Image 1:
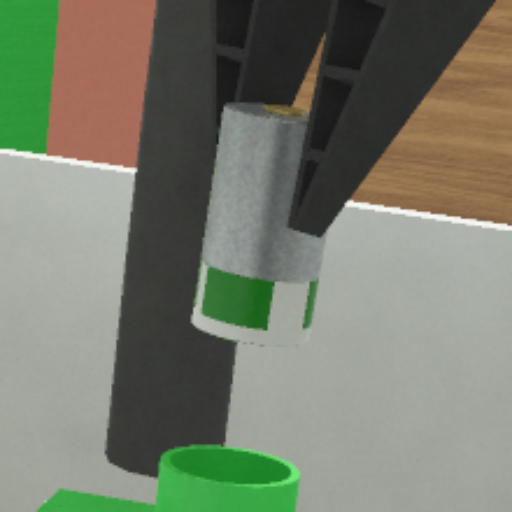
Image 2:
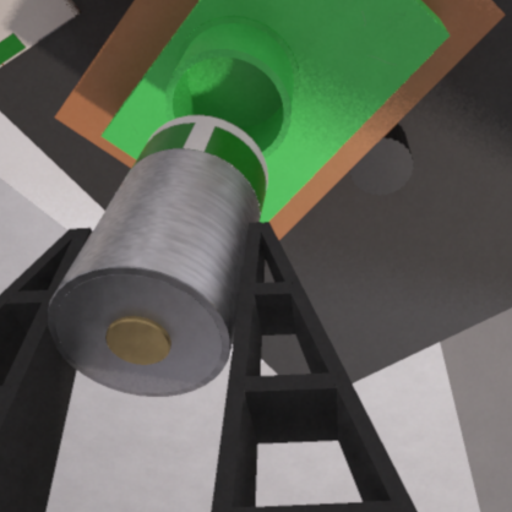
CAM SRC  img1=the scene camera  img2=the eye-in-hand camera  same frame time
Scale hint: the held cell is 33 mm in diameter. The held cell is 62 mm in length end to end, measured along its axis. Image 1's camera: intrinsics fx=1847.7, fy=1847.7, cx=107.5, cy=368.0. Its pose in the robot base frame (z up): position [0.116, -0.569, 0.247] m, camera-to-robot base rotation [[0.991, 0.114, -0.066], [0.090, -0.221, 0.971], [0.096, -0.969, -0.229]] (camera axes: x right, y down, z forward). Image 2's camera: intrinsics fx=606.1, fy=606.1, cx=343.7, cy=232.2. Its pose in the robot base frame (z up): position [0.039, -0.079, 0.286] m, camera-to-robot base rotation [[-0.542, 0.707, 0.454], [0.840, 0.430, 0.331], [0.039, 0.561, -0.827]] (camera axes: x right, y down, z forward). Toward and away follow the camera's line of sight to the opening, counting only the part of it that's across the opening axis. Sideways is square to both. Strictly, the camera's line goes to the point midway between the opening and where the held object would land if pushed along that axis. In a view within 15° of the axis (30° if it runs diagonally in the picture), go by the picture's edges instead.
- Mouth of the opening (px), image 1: (230, 465)
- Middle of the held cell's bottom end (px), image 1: (250, 330)
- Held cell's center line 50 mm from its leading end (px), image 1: (278, 153)
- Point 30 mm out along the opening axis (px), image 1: (242, 363)
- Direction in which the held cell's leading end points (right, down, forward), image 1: [-0.13, 0.96, 0.26]
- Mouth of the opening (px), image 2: (228, 111)
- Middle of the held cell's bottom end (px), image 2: (206, 172)
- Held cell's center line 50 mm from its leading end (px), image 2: (155, 298)
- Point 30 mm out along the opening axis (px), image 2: (215, 154)
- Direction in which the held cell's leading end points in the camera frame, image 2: [0.01, -0.57, 0.82]
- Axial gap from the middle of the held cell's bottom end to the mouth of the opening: 39.7 mm
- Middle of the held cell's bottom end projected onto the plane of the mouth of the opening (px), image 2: (224, 113)
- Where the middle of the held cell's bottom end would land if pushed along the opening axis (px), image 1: (234, 466)
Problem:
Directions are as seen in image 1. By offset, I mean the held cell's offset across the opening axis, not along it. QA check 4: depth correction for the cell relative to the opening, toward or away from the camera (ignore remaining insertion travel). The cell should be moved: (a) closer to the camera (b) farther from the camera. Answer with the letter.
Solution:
b
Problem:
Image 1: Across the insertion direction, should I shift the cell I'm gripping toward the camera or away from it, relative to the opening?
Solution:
I should shift it away from the camera.
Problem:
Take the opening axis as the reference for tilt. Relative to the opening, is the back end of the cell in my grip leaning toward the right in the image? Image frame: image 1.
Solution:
Yes
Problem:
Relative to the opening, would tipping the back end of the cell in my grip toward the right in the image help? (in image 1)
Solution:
No
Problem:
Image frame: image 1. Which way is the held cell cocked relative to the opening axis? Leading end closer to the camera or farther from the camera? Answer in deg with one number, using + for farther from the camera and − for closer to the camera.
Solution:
+2
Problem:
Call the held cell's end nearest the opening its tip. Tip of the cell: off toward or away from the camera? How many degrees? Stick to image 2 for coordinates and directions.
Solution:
Toward, 2°
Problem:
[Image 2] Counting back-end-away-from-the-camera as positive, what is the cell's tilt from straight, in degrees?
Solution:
2 degrees
